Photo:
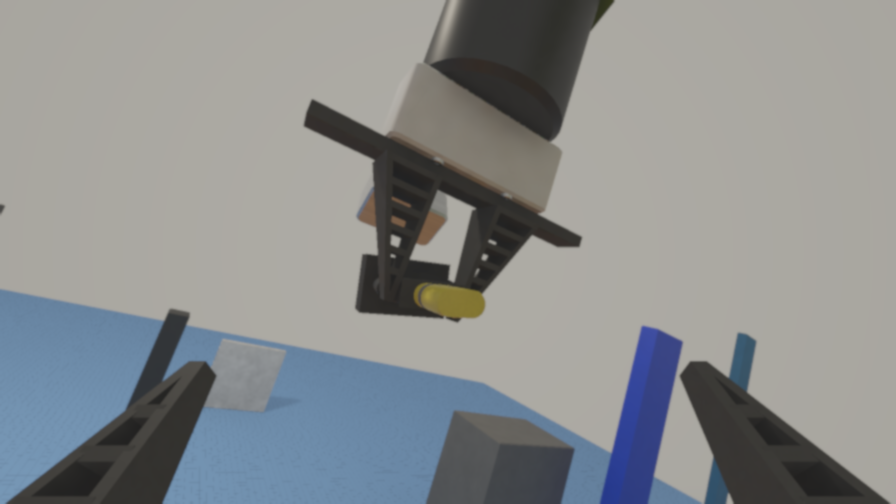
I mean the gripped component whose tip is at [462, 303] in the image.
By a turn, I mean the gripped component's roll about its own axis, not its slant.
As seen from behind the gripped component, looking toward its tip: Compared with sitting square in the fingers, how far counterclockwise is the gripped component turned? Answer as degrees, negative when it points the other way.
-12
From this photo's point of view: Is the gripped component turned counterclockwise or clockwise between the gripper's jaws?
Counterclockwise
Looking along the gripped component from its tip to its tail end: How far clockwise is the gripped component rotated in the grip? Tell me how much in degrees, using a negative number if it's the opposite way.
-12
